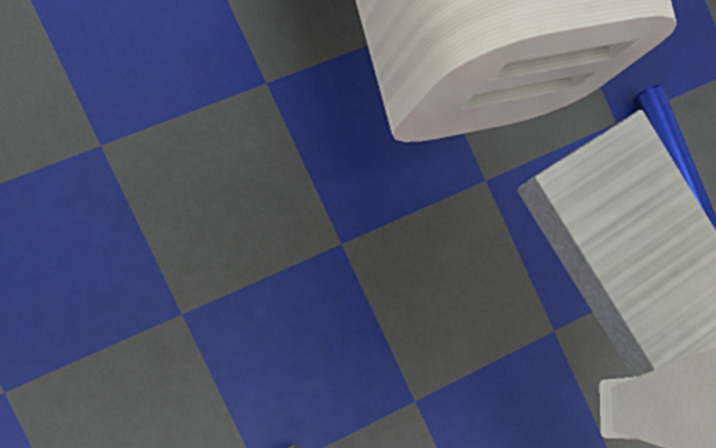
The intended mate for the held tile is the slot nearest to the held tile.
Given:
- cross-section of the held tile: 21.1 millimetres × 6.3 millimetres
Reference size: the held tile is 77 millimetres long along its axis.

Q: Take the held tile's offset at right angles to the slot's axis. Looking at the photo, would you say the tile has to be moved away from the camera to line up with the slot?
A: No
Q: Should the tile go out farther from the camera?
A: No
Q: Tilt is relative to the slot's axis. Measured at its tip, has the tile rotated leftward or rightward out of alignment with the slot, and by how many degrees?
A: Leftward, 16°
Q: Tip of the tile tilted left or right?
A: Left
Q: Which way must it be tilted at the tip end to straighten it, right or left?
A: right
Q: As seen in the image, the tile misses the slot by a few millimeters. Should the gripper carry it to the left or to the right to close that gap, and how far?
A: To the right, 1.0 mm
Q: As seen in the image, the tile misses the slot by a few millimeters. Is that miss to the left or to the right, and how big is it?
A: To the left, 1.0 mm
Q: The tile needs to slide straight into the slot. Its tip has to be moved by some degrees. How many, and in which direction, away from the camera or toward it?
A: 8 degrees, away from the camera.
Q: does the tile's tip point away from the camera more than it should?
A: no
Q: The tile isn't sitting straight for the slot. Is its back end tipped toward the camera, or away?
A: Away
